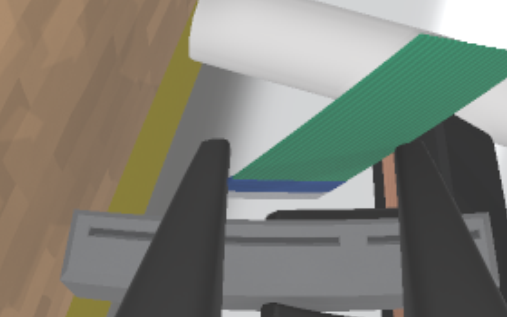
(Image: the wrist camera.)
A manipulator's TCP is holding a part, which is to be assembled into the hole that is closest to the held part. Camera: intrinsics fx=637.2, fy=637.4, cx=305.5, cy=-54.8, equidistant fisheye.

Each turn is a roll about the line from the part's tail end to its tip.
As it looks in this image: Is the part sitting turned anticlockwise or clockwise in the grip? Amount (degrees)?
14° anticlockwise

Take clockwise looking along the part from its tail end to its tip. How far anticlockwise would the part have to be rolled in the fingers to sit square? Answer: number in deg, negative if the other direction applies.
-14
